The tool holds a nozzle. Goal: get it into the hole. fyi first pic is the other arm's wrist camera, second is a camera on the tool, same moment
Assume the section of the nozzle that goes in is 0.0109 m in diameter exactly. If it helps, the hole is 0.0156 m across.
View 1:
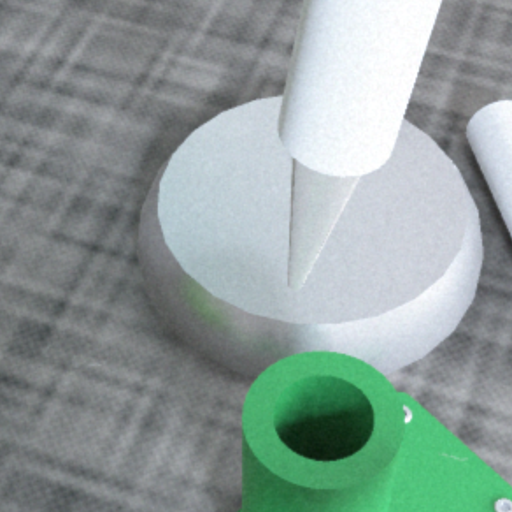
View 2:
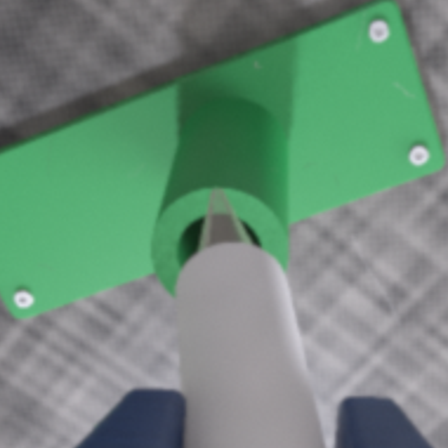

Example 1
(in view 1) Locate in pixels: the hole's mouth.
(323, 417)
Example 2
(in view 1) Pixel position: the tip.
(294, 284)
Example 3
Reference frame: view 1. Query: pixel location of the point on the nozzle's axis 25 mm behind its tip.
(325, 170)
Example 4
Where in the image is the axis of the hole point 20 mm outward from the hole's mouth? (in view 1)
(332, 339)
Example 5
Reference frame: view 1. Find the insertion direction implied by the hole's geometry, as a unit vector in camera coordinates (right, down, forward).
[-0.02, 0.59, 0.81]
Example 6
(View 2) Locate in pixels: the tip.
(217, 194)
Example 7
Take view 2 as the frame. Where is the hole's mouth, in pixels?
(219, 253)
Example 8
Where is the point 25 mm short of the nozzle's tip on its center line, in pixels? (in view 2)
(228, 268)
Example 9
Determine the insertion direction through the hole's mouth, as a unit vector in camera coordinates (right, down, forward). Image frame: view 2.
[0.00, -0.53, 0.85]
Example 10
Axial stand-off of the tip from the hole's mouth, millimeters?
12.9 mm
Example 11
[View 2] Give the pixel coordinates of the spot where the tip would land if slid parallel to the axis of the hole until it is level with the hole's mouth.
(221, 167)
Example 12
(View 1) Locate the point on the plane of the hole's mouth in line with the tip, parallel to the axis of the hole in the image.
(291, 335)
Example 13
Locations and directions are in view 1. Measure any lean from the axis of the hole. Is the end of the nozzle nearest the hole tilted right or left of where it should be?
left
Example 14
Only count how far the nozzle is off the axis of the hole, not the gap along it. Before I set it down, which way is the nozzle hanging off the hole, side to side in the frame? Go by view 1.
Left
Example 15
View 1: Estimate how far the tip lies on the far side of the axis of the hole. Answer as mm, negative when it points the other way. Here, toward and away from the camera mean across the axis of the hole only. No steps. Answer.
15.0
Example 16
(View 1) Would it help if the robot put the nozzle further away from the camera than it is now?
No
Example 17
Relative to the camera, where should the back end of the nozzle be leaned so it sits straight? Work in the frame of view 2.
Toward the camera
